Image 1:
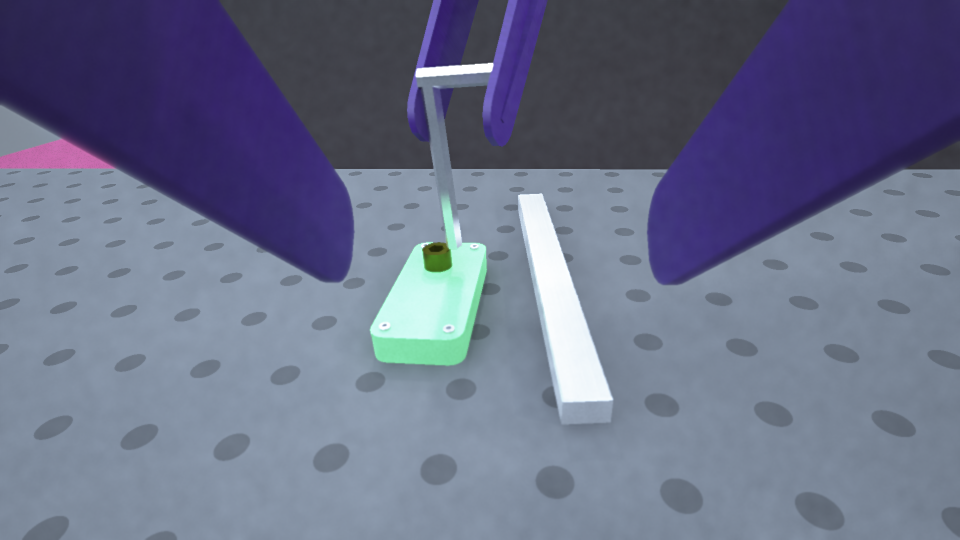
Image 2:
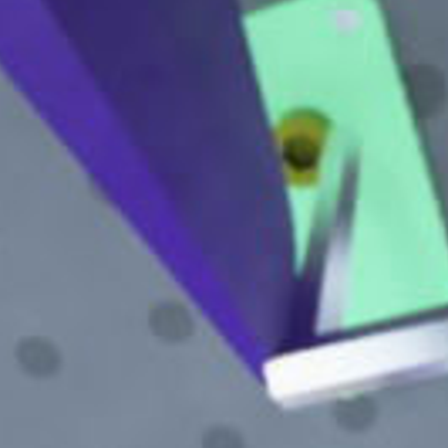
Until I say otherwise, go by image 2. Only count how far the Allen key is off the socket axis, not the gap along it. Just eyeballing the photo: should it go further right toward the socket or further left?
It should go further left.
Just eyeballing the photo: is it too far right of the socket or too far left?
It's too far right.
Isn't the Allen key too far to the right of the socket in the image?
Yes
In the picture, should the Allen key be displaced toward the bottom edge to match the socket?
Yes
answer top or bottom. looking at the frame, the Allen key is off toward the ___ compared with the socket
top
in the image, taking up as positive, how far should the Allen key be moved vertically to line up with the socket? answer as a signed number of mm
-2.4 mm
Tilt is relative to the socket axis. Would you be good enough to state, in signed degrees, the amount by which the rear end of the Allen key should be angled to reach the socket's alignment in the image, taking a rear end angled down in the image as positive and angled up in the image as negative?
-6°
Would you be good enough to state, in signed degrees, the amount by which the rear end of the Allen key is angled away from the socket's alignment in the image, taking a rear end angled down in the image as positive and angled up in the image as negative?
+6°
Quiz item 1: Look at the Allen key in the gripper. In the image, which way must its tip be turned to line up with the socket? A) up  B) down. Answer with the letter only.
B
